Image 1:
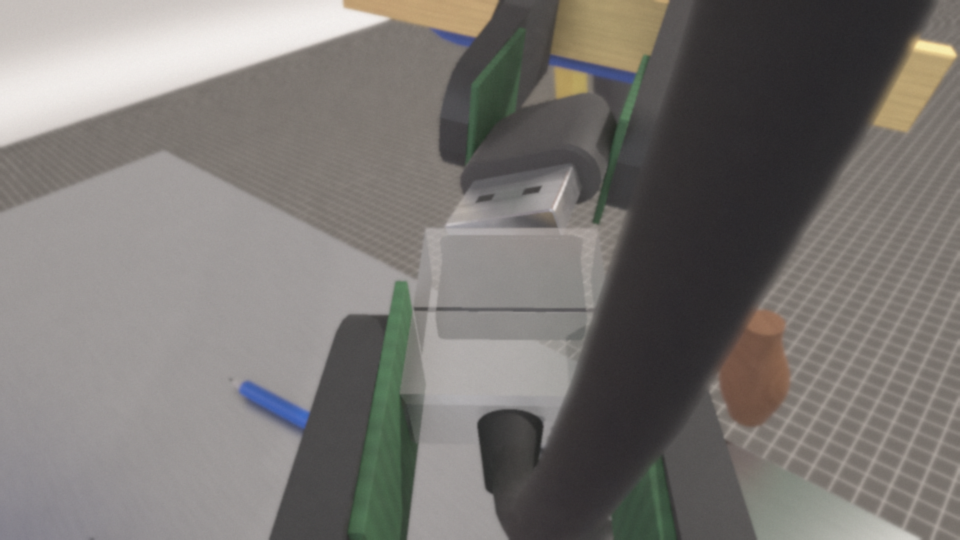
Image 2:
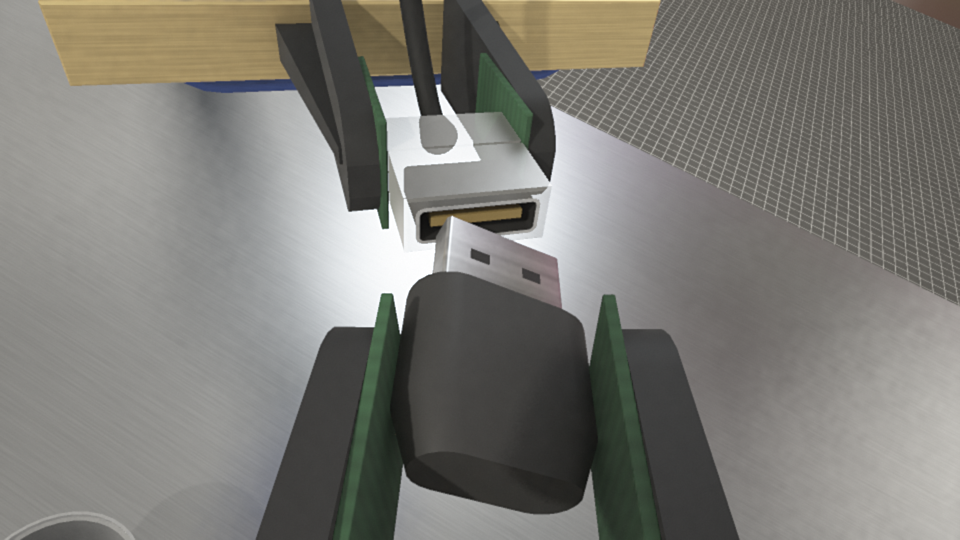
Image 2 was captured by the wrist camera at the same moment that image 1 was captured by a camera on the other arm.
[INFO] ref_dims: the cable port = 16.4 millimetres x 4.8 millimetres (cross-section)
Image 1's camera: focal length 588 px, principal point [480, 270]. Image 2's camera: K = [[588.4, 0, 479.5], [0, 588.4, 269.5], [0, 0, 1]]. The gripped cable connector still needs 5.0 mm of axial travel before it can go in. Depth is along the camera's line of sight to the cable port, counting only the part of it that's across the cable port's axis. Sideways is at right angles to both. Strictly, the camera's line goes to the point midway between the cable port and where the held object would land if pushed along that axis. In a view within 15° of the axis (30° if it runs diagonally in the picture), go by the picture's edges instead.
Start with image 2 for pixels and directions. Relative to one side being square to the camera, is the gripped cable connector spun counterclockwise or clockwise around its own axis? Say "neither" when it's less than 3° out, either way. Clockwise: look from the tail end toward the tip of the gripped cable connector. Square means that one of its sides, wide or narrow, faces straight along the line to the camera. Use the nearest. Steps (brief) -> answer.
Across its tip, its midline runs from [441, 226] to [550, 268]
Square to the camera, that would run from [436, 247] to [559, 248]
So it's rolled about 28° clockwise
Final answer: clockwise
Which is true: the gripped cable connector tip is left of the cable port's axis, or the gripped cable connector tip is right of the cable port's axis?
right
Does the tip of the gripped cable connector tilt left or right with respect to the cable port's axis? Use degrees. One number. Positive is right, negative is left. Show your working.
Tip at [497, 247]
30 mm back along its center line: [496, 459]
If it were straight, that would be at [590, 439]
The difference has a component of 93.6 px left
At about 10.46 px/mm, that's 93.6 / 10.46 = 8.9 mm
Its tail end leans asin(8.9 / 30) = 17° that way, so its tip points right
Final answer: 17
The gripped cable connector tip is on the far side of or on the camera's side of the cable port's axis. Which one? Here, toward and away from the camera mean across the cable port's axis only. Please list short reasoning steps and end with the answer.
Image 2: tip at [497, 247], cable port at [478, 221]
Image 1: tip at [501, 231], cable port at [510, 252]
Let g be the gap along the axis, d the offset away from image 2's camera, and s the offset to the right in image 2
s ≈ 0.7 mm
In image 2 it looks 4.3 mm out along the axis: 0.63 g + 0.77 d - 0.01 s = 4.3
In image 1 it looks 2.7 mm out along the axis: 0.69 g - 0.65 d + 0.31 s = 2.7
Solving: g = 5.0 mm, d = 1.5 mm
Final answer: far side
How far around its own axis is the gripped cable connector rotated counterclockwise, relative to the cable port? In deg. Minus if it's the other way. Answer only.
-21
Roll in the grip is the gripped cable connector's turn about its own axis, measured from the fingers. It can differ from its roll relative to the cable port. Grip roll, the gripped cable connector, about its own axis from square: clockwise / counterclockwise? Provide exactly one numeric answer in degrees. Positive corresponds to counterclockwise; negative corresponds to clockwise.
-28
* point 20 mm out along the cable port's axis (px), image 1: [511, 158]
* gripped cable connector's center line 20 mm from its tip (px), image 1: [540, 157]
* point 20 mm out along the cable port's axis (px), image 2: [527, 323]
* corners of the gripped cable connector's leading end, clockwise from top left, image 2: [449, 213], [559, 257], [541, 278], [434, 237]
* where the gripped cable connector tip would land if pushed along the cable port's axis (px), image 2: [487, 226]
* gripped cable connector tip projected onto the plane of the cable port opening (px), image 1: [500, 258]
